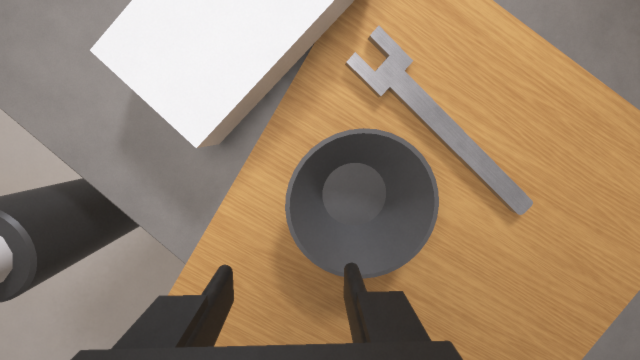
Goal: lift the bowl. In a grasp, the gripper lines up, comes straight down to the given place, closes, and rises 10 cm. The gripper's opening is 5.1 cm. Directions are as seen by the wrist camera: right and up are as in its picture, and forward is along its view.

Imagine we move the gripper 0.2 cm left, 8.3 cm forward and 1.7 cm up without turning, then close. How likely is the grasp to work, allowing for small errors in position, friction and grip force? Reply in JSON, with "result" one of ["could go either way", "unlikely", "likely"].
{"result": "unlikely"}
